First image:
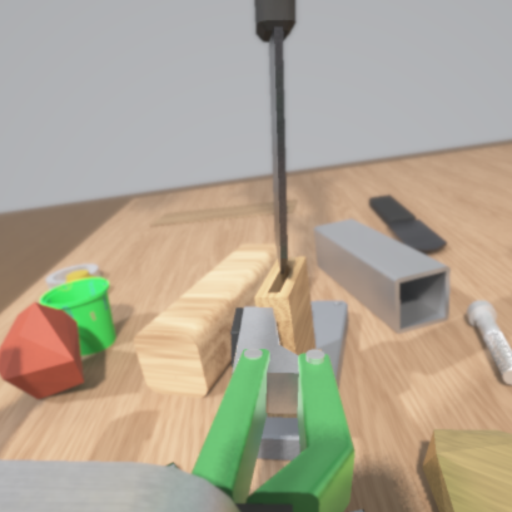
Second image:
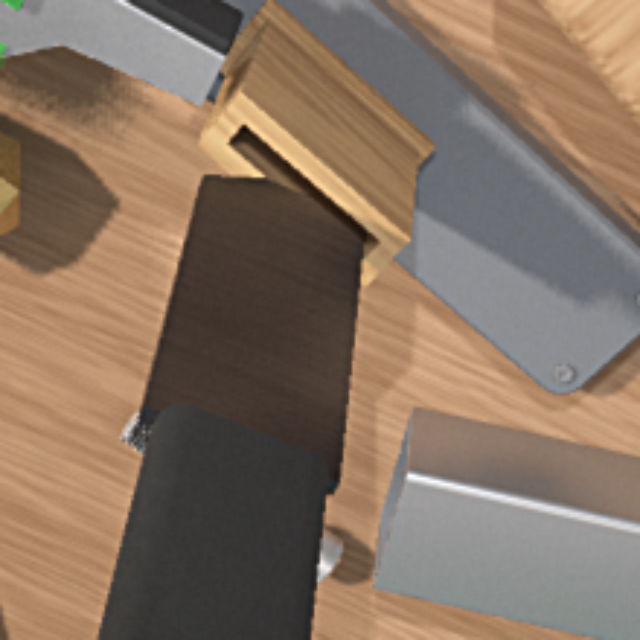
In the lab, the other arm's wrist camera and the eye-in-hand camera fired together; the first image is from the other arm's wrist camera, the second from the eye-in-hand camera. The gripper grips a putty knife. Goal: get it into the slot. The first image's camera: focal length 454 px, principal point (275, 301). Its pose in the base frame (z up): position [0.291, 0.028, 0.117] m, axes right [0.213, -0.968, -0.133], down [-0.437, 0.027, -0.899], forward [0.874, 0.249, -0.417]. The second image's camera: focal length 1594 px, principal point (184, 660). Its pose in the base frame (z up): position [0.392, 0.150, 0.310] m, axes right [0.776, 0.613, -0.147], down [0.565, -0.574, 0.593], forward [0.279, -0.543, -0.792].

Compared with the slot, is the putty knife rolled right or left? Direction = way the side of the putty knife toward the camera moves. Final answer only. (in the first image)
right
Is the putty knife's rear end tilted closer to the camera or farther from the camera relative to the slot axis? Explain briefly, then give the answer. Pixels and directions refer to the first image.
If it were straight, the putty knife would be seen about 69° from end-on
It's seen about 73° from end-on
Its rear end leans 73 - 69 = 4° farther from the camera, so its leading end points closer to the camera
=> farther
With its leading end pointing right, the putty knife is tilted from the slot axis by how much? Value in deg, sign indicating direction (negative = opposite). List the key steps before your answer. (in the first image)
Leading end at (281, 270)
50 mm back along its center line: (277, 113)
If it were straight, that would be at (260, 114)
The difference has a component of 17.2 px right
At about 3.32 px/mm, that's 17.2 / 3.32 = 5.2 mm
Its rear end leans asin(5.2 / 50) = 6° that way, so its leading end points left
=> -6
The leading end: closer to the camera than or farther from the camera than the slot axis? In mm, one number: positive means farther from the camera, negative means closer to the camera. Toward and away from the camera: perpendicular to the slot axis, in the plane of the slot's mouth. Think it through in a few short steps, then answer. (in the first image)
The first image: leading end at (281, 270), slot at (282, 275)
The second image: leading end at (286, 190), slot at (304, 193)
Let g be the gap along the axis, d the offset away from the first image's camera, and s the offset to the right in the first image
s ≈ -0.2 mm
In the first image it looks 1.8 mm out along the axis: 0.93 g + 0.37 d = 1.8
In the second image it looks -3.0 mm across the axis (right is positive): 0.97 d - 0.23 s = -3.0
Solving: g = 3.2 mm, d = -3.1 mm
=> -3.1
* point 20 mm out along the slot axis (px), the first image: (275, 220)
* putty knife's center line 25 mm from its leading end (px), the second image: (271, 270)
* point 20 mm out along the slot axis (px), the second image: (293, 240)
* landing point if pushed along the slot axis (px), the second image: (287, 183)
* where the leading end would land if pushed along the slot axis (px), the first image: (282, 278)
